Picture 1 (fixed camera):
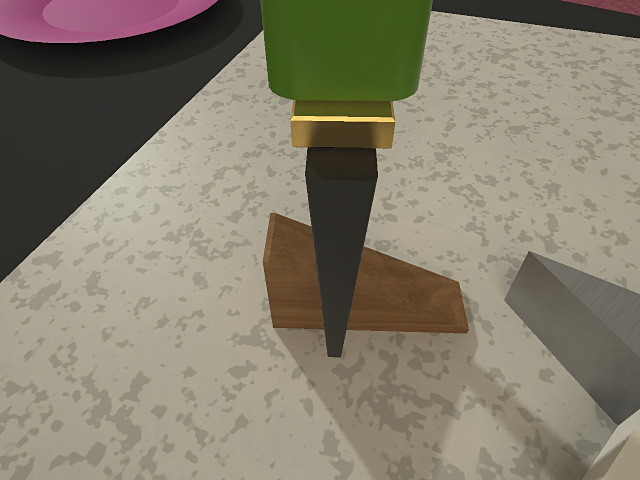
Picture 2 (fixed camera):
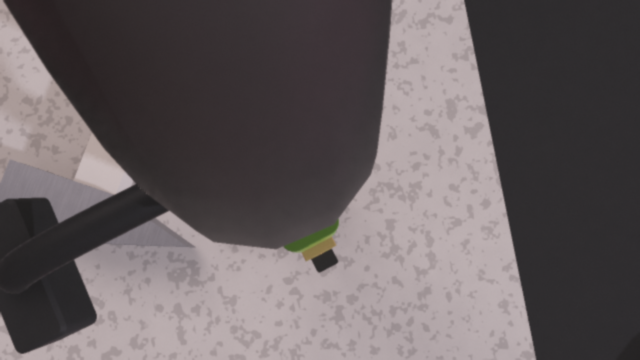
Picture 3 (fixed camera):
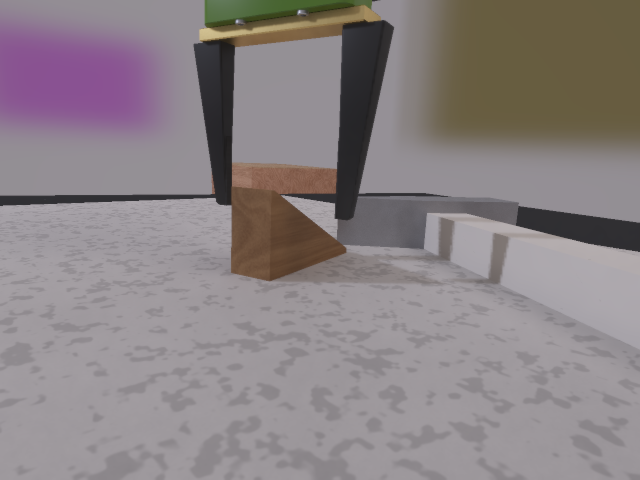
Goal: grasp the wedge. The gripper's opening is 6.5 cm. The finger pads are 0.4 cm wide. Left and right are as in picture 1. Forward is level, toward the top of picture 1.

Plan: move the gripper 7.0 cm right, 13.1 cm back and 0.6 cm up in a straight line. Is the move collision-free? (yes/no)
yes
